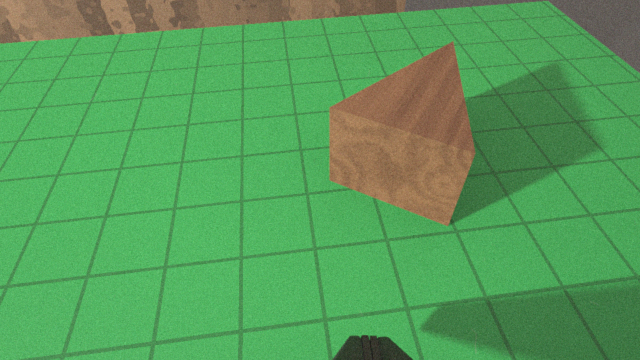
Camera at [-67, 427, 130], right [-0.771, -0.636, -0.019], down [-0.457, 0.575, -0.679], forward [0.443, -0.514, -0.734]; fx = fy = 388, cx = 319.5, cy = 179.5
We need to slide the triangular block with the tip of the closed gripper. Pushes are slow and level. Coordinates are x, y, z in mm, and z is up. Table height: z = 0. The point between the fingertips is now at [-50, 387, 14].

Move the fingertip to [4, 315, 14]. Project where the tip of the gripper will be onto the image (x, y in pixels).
[360, 139]

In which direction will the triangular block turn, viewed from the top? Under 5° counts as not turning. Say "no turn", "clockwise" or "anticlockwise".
clockwise
